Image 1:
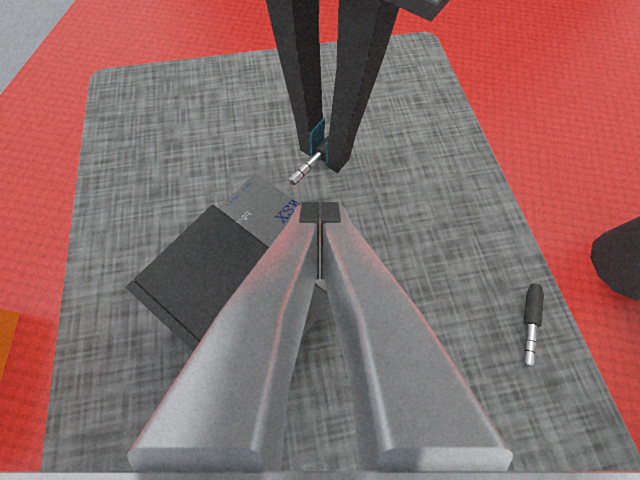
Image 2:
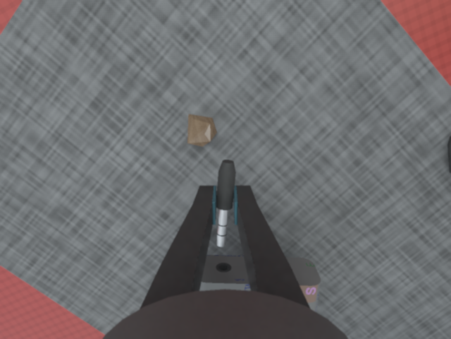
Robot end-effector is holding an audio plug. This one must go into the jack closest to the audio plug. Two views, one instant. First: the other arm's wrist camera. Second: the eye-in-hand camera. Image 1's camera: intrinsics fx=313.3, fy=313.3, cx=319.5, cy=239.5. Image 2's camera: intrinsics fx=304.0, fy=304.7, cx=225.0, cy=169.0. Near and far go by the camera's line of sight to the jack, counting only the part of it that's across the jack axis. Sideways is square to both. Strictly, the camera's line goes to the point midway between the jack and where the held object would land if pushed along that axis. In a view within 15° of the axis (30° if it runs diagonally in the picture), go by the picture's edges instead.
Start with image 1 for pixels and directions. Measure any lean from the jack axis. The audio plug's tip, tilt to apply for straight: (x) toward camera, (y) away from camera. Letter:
x
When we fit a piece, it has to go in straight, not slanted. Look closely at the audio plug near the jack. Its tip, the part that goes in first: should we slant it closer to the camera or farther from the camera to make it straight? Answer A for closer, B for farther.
A
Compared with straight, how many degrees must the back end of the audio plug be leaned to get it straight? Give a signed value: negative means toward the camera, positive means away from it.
+3°
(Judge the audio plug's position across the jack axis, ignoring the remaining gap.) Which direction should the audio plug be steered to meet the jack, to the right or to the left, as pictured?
It should be steered to the right.
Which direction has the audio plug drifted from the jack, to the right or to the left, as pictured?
It has drifted to the left.
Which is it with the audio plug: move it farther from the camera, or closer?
Move it closer to the camera, 3 mm.
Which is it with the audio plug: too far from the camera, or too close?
Too far from the camera, 3 mm.
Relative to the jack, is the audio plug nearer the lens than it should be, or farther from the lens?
Farther
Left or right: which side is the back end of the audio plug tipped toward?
Right
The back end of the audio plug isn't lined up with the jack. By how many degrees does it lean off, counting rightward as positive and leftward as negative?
+2°
